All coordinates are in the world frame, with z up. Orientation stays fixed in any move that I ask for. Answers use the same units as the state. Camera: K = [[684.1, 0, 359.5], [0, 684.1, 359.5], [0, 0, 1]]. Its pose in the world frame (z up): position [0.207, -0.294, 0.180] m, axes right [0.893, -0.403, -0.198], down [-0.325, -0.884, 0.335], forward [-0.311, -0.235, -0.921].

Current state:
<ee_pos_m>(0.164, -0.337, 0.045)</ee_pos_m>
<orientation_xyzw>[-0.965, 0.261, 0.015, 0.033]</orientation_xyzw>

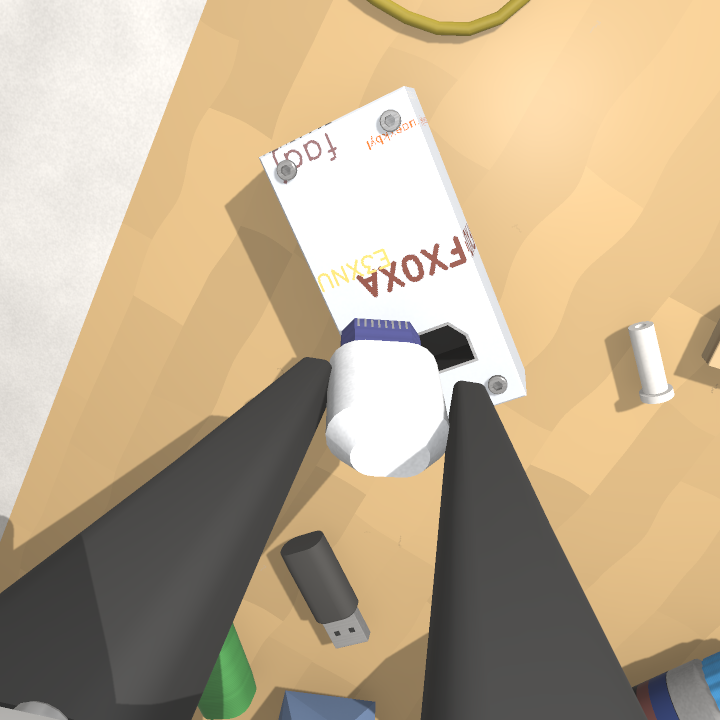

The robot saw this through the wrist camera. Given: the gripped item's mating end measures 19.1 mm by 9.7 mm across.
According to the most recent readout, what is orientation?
[-0.965, 0.261, 0.015, 0.033]

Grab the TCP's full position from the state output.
(0.164, -0.337, 0.045)
